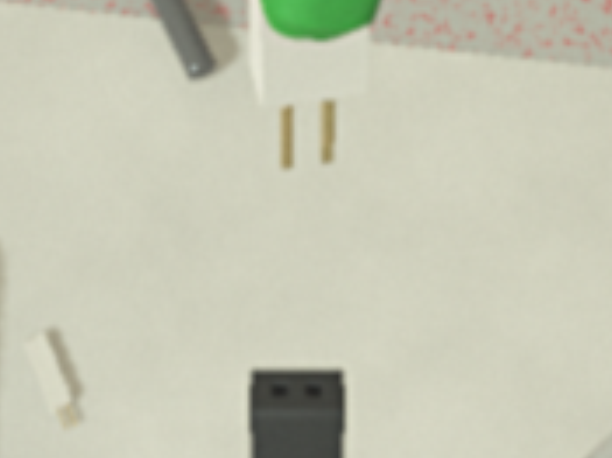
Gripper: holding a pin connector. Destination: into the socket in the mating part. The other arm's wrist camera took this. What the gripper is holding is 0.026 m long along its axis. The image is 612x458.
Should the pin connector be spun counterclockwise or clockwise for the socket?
Clockwise

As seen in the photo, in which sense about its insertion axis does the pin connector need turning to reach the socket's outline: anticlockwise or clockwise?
clockwise

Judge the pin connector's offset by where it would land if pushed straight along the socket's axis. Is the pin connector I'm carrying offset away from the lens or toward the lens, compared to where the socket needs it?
It's offset toward the lens.

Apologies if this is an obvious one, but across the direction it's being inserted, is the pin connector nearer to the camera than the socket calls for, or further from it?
nearer

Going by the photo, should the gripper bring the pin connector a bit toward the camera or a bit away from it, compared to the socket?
A bit away from the camera, 1.0 mm.
